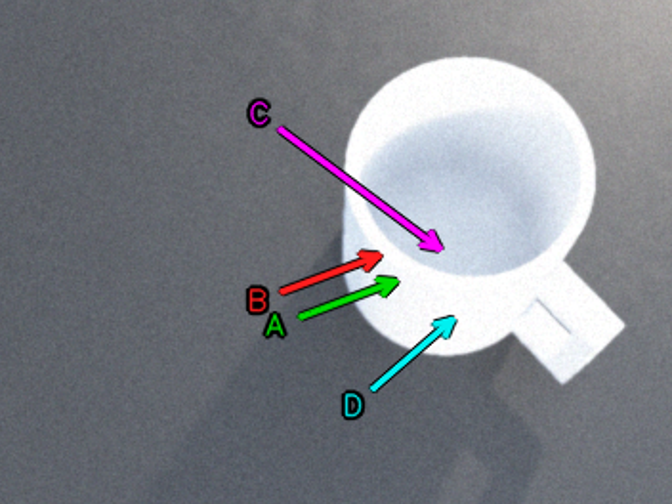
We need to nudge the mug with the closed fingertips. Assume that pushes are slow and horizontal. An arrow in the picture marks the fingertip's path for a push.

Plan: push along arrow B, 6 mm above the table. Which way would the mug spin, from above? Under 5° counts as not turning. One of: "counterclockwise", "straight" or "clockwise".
clockwise
